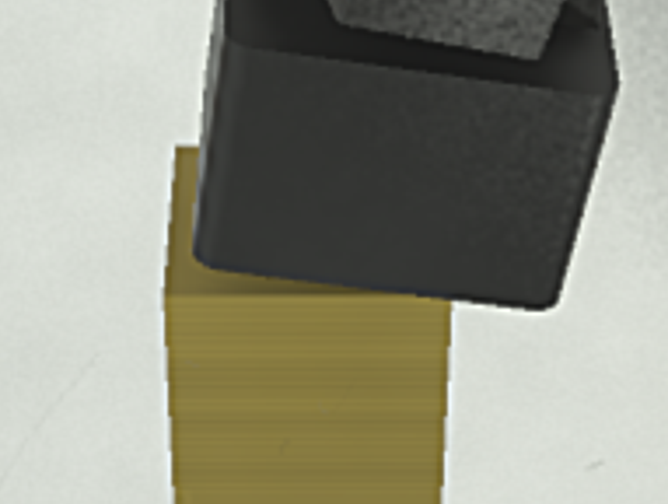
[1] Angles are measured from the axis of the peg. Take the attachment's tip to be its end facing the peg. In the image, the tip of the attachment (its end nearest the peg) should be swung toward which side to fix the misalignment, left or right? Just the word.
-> right

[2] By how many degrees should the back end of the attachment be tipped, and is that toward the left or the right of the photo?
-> 8.7°, toward the left.

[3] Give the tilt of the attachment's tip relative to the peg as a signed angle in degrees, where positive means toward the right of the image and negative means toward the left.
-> -8.7°

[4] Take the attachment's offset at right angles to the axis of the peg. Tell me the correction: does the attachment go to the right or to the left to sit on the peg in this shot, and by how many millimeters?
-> To the left, 4 millimeters

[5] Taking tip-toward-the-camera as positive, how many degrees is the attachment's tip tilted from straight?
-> -2.5 degrees

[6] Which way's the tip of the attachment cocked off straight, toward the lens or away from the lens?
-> Away
